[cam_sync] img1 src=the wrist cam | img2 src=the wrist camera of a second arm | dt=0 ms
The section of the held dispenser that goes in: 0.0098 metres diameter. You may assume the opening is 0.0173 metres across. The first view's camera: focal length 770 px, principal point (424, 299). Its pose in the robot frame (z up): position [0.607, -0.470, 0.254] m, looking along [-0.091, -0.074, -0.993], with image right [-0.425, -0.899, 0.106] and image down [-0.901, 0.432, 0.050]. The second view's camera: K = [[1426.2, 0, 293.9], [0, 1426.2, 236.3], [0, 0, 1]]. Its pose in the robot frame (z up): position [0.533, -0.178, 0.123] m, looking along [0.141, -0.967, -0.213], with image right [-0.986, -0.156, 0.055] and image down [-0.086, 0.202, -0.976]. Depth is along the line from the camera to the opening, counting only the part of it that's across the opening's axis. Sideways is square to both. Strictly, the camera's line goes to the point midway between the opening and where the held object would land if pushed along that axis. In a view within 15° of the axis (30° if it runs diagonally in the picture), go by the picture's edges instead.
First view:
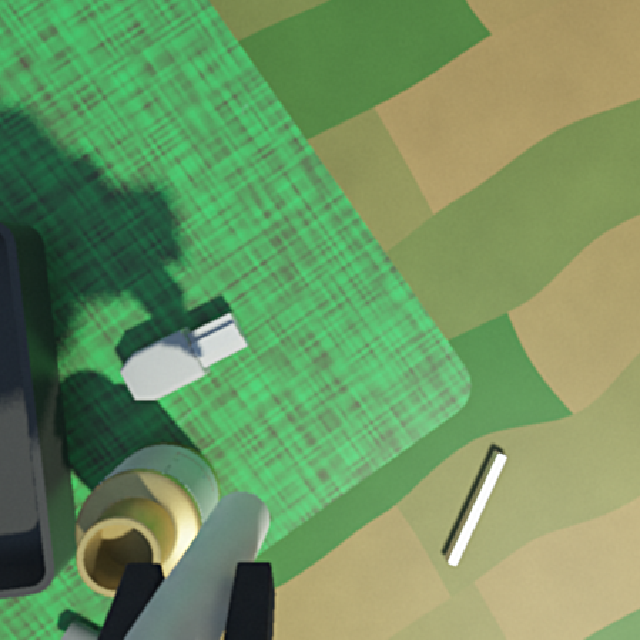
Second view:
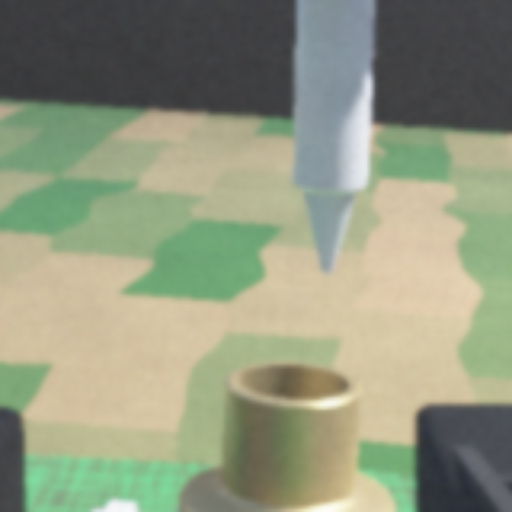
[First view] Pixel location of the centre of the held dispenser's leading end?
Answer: (253, 497)
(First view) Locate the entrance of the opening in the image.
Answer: (118, 557)
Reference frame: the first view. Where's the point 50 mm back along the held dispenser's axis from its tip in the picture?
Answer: (206, 581)
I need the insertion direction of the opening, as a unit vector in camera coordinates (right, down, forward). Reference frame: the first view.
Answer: [-0.11, -0.05, 0.99]
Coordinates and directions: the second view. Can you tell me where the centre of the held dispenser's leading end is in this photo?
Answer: (326, 271)
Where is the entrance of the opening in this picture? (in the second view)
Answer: (293, 381)
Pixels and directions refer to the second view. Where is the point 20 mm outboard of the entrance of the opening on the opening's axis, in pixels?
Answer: (301, 255)
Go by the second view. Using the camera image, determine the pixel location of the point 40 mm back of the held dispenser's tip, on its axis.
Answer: (334, 48)
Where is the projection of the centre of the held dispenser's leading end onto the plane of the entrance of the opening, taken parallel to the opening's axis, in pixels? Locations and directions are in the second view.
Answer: (324, 316)
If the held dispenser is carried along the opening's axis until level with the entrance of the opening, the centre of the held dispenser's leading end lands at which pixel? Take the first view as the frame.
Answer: (256, 487)
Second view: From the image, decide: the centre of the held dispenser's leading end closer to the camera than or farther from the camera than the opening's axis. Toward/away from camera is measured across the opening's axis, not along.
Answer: Farther
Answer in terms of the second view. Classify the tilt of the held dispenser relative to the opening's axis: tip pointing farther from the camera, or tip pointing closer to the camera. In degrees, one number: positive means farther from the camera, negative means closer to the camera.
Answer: 3
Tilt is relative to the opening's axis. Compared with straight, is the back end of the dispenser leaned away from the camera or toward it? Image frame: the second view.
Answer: Toward the camera
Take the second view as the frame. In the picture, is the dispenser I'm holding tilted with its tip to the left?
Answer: No
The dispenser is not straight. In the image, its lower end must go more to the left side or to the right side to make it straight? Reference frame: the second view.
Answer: left
